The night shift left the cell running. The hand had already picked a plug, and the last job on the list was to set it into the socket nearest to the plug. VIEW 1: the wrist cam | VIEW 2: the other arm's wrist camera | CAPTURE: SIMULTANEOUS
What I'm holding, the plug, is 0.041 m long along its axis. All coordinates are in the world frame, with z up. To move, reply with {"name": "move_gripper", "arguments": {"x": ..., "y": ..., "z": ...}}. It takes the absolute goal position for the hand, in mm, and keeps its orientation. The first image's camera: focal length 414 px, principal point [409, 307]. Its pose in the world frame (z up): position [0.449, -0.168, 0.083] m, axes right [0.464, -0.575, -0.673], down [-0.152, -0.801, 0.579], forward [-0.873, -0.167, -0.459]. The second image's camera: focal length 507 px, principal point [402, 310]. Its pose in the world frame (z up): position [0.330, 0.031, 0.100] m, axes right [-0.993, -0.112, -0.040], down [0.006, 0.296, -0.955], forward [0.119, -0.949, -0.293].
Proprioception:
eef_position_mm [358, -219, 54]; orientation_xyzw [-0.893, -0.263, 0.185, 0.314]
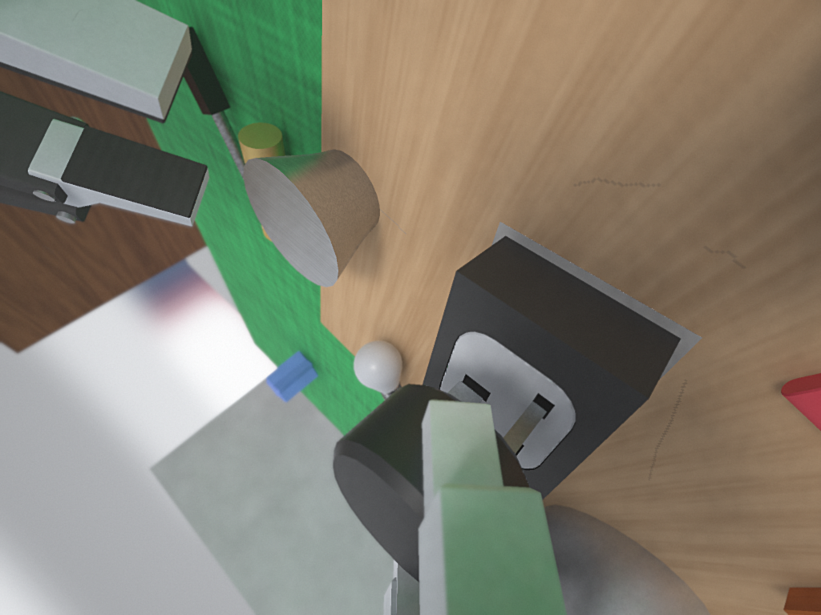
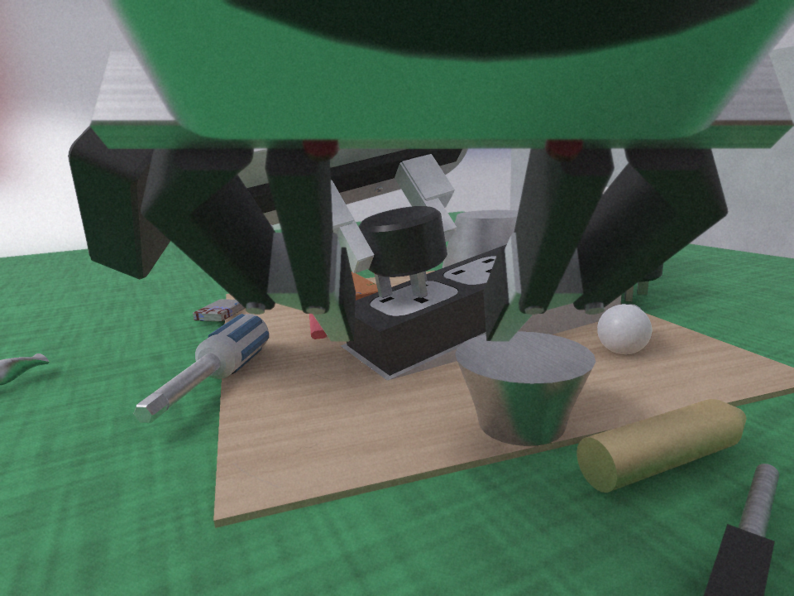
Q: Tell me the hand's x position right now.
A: 358

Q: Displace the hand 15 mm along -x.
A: {"name": "move_gripper", "arguments": {"x": 343, "y": -219, "z": 54}}
